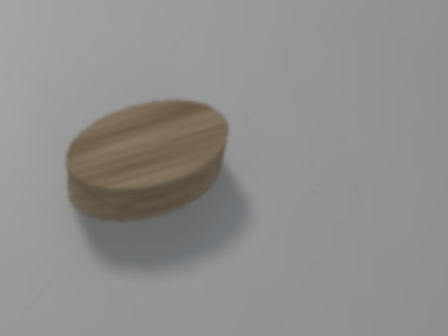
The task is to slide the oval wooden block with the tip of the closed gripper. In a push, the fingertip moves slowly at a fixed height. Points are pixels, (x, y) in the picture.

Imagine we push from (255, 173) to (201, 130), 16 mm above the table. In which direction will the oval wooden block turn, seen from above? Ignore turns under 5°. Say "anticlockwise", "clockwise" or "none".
anticlockwise
